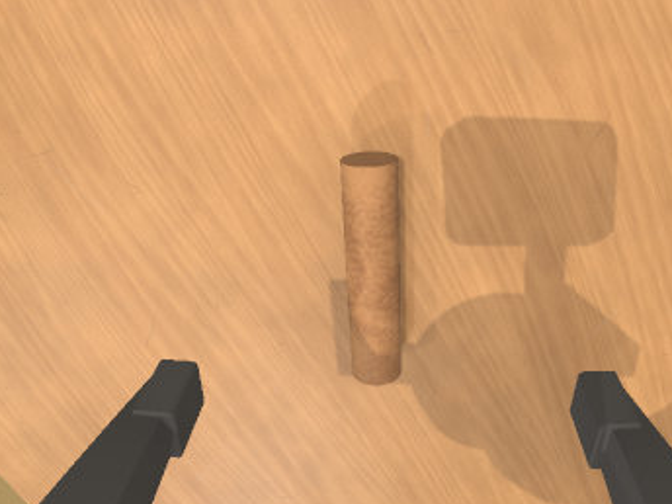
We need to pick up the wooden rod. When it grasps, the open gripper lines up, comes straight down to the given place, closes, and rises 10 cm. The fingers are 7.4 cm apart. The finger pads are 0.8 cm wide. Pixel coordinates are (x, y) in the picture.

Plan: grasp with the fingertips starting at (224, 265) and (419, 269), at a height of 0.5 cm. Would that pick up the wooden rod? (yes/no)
yes
